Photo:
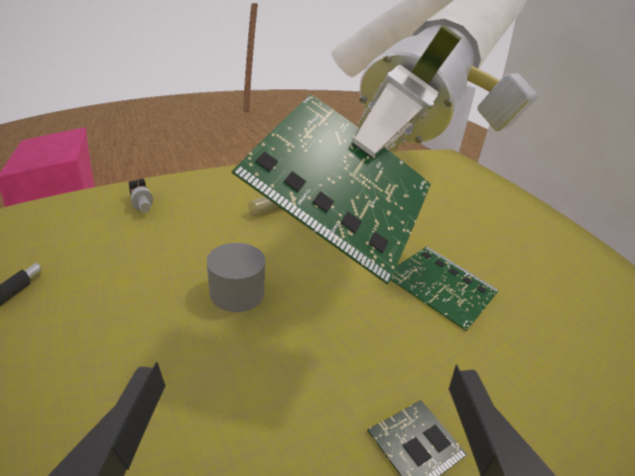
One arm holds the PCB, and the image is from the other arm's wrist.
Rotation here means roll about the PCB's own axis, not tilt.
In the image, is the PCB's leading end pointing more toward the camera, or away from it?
Toward

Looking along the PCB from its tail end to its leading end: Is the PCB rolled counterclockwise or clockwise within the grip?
Counterclockwise
